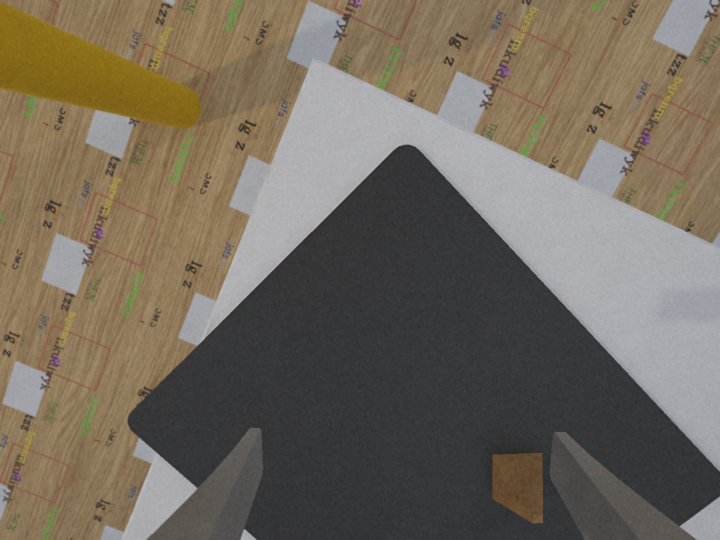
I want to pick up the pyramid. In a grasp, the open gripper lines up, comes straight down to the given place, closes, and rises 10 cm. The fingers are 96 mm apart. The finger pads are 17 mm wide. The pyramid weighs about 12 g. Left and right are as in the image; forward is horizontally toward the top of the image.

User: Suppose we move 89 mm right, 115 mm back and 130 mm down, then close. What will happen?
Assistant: It's held firmly, and lifts cleanly.

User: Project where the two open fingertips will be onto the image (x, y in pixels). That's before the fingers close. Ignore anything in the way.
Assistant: (452, 502) and (604, 504)
